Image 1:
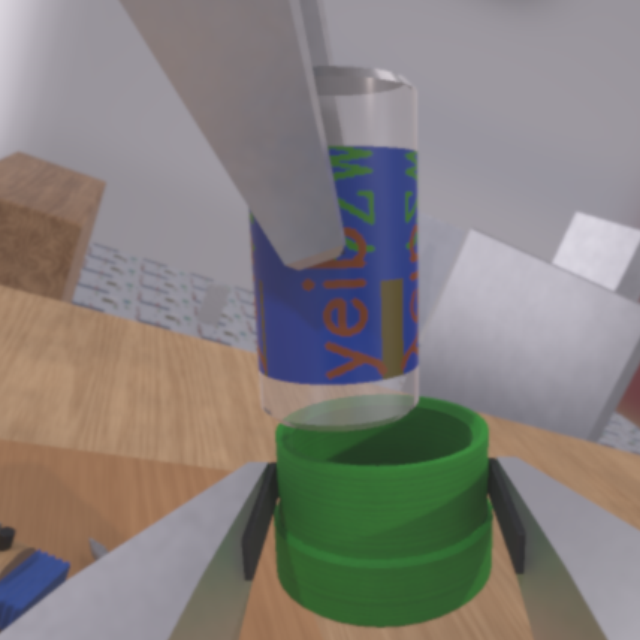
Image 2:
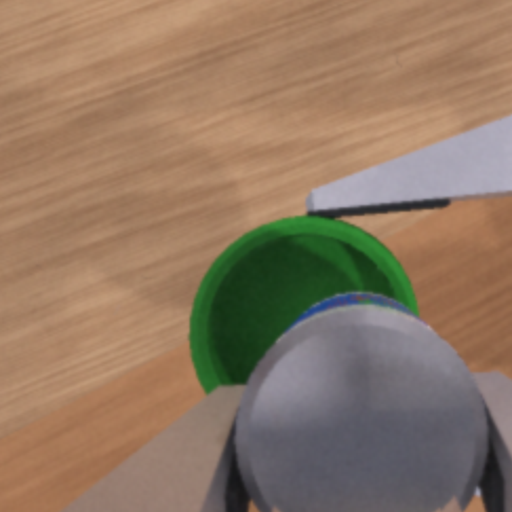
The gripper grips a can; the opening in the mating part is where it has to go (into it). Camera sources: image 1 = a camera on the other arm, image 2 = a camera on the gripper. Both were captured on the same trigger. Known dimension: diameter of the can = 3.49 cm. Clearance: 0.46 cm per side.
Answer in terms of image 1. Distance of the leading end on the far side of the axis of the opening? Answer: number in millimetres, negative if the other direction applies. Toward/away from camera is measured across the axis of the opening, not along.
-10.6
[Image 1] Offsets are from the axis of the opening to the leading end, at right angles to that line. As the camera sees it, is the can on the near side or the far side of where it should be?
the near side
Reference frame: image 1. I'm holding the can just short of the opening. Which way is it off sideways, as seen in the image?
Left.
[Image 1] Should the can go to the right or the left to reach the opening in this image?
The right
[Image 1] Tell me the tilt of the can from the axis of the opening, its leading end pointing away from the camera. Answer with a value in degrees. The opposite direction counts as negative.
0
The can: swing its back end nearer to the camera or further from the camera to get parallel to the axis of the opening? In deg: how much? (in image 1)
0 deg
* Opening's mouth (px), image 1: (382,425)
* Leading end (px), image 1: (340,407)
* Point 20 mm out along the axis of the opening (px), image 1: (380,345)
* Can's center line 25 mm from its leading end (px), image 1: (337,296)
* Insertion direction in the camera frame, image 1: [0.01, 0.97, 0.22]
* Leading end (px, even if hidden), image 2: (358,374)
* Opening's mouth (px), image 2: (305,332)
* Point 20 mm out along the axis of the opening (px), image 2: (300,340)
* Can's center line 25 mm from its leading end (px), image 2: (359,392)
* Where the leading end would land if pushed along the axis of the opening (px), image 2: (358,369)
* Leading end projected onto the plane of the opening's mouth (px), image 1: (341,443)
